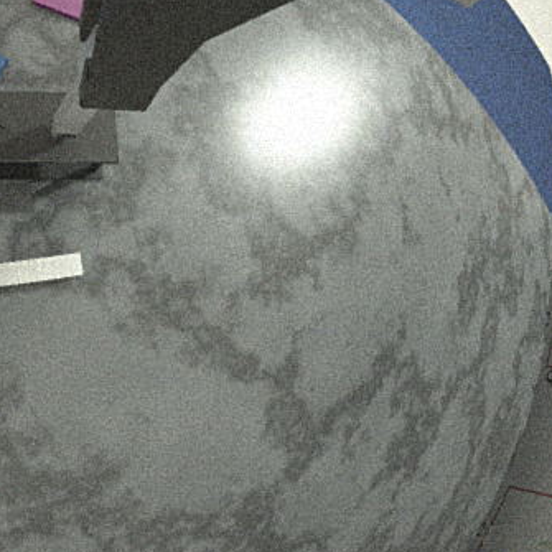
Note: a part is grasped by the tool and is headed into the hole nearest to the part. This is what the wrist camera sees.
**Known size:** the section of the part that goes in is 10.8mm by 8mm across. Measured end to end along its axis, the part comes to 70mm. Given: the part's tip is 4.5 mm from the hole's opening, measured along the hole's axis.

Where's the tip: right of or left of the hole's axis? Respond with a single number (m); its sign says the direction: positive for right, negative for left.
+0.0001
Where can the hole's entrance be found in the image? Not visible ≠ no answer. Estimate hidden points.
x=63, y=128
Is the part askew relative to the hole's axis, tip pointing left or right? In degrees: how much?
left, 7°
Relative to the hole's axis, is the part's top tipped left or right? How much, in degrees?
right, 7°
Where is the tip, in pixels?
x=64, y=125
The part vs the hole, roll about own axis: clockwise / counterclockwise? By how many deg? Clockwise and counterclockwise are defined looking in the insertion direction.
clockwise, 3°
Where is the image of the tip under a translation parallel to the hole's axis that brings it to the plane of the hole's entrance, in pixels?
x=63, y=128
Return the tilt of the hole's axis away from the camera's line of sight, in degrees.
22°
